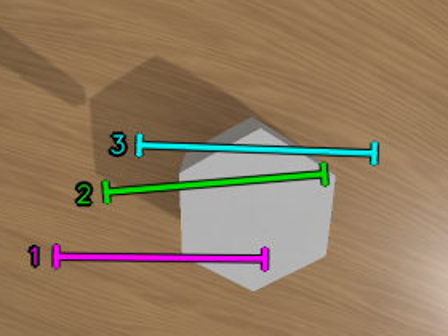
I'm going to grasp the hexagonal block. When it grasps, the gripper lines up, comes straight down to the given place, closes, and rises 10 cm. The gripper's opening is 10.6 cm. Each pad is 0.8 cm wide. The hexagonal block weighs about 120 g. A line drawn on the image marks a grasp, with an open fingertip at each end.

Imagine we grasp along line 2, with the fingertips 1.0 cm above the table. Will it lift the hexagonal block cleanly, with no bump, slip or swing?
Yes
